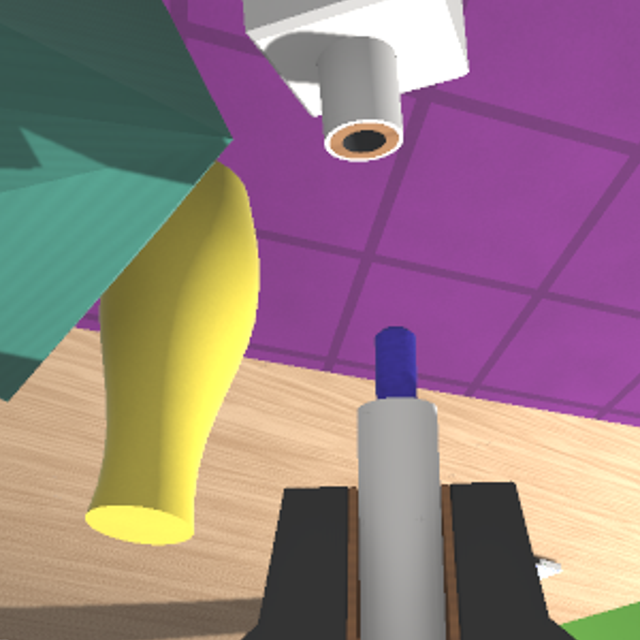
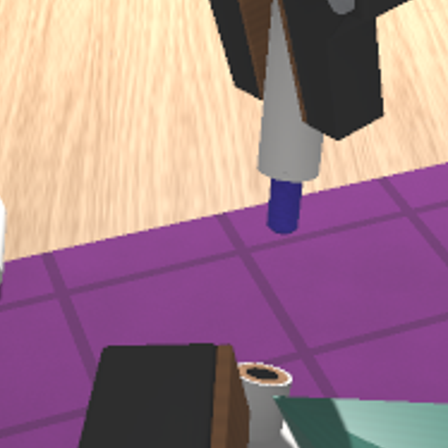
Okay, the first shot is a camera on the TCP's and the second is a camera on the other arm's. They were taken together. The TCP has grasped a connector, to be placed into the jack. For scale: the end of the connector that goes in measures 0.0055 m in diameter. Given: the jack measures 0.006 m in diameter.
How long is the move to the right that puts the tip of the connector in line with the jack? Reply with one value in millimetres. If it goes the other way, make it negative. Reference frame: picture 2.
2

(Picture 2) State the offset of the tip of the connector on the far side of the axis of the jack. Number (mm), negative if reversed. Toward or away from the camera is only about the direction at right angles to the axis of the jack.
1

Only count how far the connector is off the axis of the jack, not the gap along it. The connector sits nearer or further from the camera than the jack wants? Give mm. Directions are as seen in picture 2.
Further, 1 mm.

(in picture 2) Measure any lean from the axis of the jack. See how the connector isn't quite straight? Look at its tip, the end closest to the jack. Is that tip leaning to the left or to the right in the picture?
Right

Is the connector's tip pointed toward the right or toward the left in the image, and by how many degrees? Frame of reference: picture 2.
Toward the right, 4°

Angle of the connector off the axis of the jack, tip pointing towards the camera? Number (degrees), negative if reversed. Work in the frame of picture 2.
-9
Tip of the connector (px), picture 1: x=395, y=331
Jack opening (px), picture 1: x=364, y=141
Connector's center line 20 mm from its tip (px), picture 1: x=398, y=477
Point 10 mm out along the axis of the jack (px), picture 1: x=370, y=213
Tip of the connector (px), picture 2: x=281, y=230
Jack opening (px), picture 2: x=262, y=374
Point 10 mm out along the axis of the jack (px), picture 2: x=272, y=322
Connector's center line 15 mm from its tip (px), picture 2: x=290, y=148
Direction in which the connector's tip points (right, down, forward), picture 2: [-0.14, 0.87, 0.47]
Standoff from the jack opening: 27 mm
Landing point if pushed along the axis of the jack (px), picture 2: x=254, y=370
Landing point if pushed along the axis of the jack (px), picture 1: x=377, y=138

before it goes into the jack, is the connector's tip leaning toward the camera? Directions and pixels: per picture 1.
no

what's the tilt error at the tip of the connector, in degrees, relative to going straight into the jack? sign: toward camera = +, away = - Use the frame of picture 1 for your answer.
-9°
